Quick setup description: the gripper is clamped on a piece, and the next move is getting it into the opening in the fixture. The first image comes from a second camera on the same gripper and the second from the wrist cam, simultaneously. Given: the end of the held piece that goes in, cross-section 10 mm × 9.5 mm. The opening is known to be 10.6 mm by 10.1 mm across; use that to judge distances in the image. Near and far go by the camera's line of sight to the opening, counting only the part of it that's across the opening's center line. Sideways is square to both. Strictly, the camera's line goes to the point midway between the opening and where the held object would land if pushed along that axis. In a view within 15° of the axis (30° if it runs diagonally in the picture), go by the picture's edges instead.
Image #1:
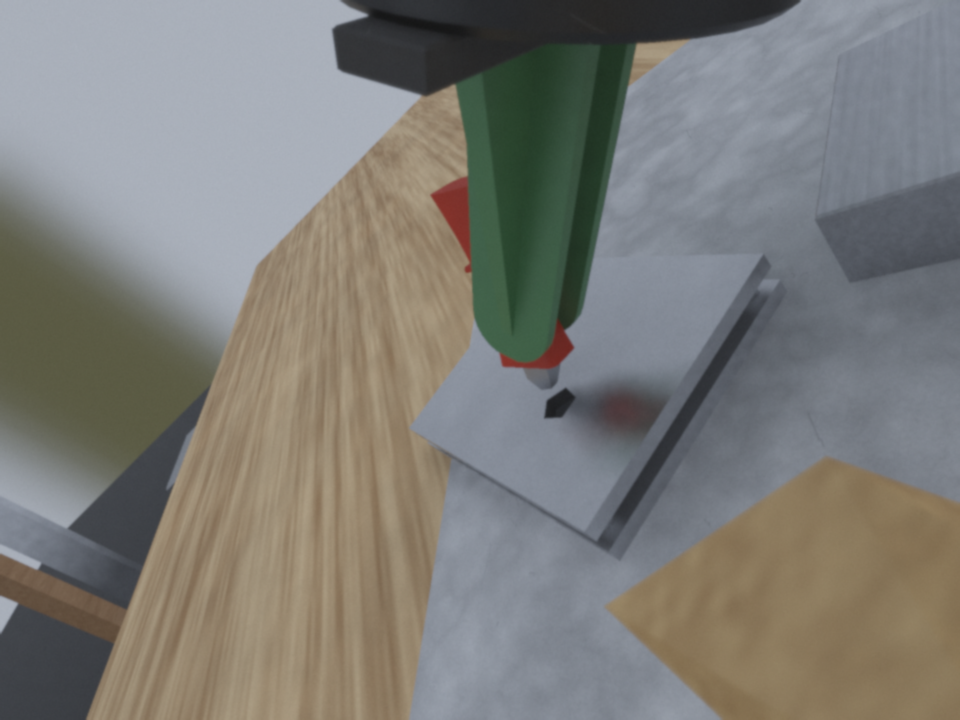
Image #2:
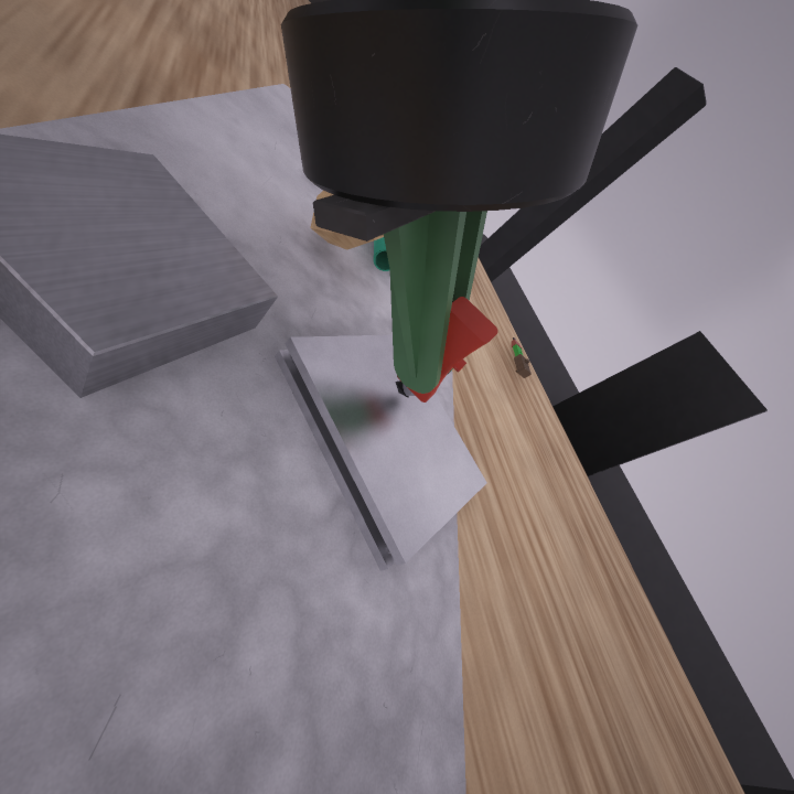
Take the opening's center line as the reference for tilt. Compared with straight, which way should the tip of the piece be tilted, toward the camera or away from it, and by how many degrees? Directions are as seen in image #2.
Toward the camera, 20°
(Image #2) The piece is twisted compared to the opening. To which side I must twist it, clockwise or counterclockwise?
Clockwise
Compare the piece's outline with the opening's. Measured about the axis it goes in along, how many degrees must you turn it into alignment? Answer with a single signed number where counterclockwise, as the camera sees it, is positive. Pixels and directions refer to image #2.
-16 degrees
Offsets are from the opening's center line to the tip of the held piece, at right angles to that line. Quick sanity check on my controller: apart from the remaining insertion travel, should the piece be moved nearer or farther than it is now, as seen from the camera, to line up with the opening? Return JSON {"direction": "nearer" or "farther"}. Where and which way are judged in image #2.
{"direction": "farther"}
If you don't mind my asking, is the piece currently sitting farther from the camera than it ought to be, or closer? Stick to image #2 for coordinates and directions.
closer
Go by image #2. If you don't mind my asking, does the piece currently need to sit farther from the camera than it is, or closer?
farther
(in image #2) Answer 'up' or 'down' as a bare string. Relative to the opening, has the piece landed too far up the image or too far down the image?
down
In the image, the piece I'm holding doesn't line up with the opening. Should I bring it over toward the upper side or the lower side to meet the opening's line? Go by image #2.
upper
